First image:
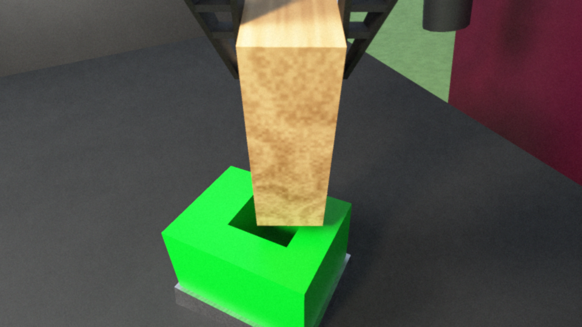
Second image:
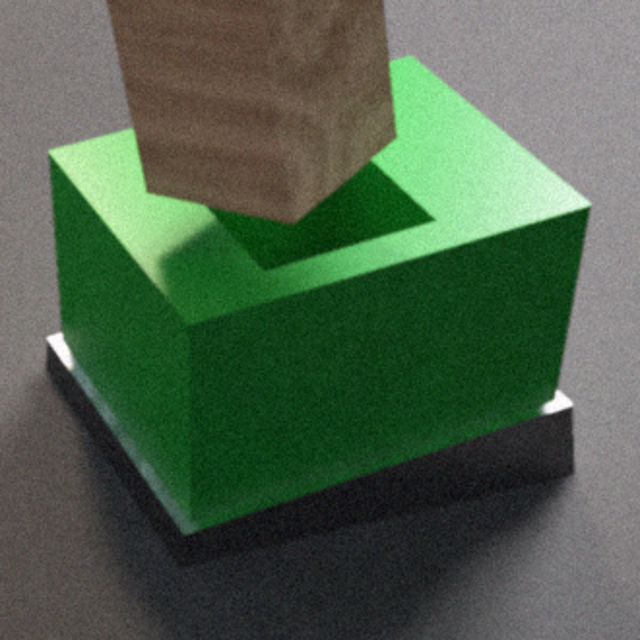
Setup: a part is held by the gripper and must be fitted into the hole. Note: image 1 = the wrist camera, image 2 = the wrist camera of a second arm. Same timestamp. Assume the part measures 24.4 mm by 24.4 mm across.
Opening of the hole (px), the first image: (272, 213)
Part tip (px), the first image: (289, 199)
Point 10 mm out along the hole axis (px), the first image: (271, 195)
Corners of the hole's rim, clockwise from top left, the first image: (261, 185), (315, 202), (286, 247), (227, 224)
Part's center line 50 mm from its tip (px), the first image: (290, 96)
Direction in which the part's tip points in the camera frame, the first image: [-0.01, 0.67, 0.74]
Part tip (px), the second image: (271, 165)
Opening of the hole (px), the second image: (304, 197)
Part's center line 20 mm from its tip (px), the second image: (249, 24)
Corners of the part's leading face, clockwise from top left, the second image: (146, 193), (252, 114), (397, 137), (292, 223)
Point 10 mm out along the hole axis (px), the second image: (307, 134)
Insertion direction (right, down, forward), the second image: [0.04, 0.73, 0.69]
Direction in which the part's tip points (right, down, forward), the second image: [0.20, 0.78, 0.60]
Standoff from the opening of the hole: 8 mm
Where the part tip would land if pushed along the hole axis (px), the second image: (269, 219)
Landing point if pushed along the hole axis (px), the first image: (290, 214)
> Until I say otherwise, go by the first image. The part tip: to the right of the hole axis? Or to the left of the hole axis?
Right
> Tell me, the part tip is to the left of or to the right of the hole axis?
Right
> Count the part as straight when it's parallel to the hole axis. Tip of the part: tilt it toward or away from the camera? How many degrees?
Toward, 11°
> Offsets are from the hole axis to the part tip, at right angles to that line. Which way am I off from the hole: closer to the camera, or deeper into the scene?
Closer to the camera.
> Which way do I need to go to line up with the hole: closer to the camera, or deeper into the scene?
Deeper into the scene.
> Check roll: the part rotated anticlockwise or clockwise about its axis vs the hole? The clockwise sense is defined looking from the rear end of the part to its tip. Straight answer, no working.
Anticlockwise
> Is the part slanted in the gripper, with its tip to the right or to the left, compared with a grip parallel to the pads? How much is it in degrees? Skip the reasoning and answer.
0°
